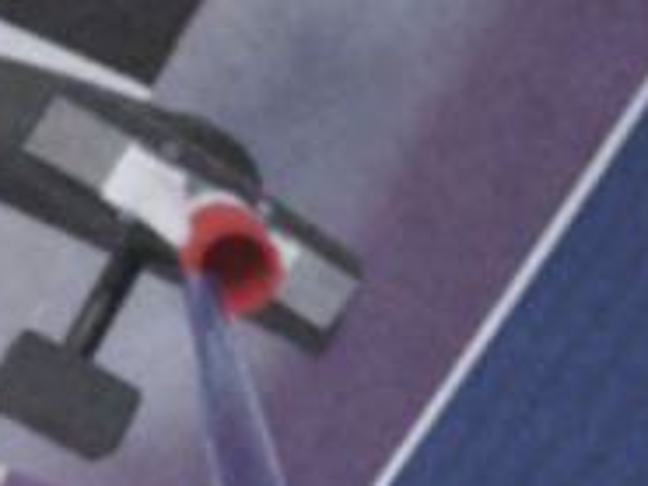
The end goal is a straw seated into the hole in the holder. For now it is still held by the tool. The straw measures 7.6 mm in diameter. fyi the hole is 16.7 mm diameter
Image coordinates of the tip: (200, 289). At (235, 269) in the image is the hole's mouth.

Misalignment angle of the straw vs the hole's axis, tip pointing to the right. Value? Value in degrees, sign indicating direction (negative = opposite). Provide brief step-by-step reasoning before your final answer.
Tip at (200, 289)
50 mm back along its center line: (216, 352)
If it were straight, that would be at (226, 361)
The difference has a component of 10.9 px to the left
At about 6.17 px/mm, that's 10.9 / 6.17 = 1.8 mm
Its rear end leans asin(1.8 / 50) = 2° that way, so its tip points to the right
Answer: 2
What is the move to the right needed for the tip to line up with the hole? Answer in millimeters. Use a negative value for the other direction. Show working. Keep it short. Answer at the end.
Tip at (200, 289), hole at (235, 269)
Gap along the axis ≈ 14.1 mm
Pushed straight in, it lands at (194, 274)
Its miss has a component of 40.3 px to the left
Scale that way ≈ 4.53 px/mm
Offset = 40.3 / 4.53 = 8.9 mm
Answer: 8.9
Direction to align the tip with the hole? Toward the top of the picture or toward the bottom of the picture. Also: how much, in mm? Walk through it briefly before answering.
Tip at (200, 289), hole at (235, 269)
Gap along the axis ≈ 14.1 mm
Pushed straight in, it lands at (194, 274)
Its miss has a component of 6.0 px toward the bottom of the picture
Scale that way ≈ 4.33 px/mm
Offset = 6.0 / 4.33 = 1.4 mm
Answer: 1.4 mm up
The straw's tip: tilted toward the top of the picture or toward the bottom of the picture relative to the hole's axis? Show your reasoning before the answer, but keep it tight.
Tip at (200, 289)
50 mm back along its center line: (216, 352)
If it were straight, that would be at (226, 361)
The difference has a component of 9.3 px toward the top of the picture
At about 5.82 px/mm, that's 9.3 / 5.82 = 1.6 mm
Its rear end leans asin(1.6 / 50) = 2° that way, so its tip points toward the bottom of the picture
Answer: down
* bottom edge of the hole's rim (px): (234, 304)
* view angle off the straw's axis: 12°
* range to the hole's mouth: 22.8 cm
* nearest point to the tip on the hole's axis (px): (243, 283)
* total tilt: 3°
